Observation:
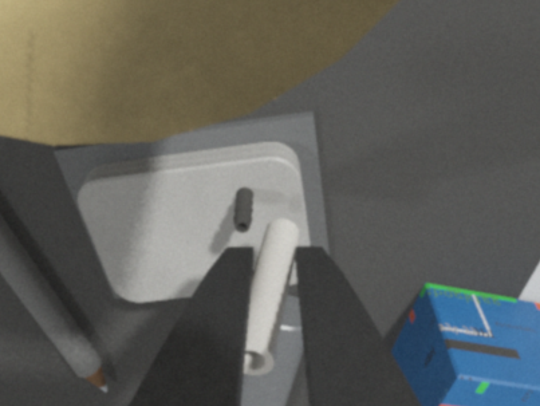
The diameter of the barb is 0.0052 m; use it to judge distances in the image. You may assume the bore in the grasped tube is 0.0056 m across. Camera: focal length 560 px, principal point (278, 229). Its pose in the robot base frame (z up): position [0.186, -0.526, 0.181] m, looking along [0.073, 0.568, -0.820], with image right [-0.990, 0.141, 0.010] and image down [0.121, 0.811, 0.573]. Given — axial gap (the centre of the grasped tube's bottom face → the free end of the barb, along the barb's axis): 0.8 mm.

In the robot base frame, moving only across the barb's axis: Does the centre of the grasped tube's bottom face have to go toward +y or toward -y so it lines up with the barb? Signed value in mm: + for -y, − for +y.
2.8
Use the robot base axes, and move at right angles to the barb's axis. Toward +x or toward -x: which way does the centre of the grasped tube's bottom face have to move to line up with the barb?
+x
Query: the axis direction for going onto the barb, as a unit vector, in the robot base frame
[0.00, 0.00, -1.00]
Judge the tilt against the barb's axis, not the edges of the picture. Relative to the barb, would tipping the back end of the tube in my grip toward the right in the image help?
Yes
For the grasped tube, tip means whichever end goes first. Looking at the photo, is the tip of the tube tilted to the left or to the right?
To the right.
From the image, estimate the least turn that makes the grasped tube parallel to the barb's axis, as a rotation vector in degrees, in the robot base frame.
[-1, -9, 0]
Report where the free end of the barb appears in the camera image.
(242, 226)
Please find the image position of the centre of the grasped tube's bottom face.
(282, 232)
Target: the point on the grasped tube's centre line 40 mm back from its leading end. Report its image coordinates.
(255, 343)
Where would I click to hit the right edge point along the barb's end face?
(250, 227)
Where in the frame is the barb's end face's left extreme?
(234, 226)
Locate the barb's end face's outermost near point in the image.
(242, 220)
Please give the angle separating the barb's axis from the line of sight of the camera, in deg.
35°
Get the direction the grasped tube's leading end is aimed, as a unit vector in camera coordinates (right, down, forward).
[0.14, -0.57, 0.81]
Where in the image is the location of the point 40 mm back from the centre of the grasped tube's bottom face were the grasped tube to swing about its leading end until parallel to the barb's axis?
(285, 344)
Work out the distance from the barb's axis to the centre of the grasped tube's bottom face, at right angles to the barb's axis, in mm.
10.7 mm
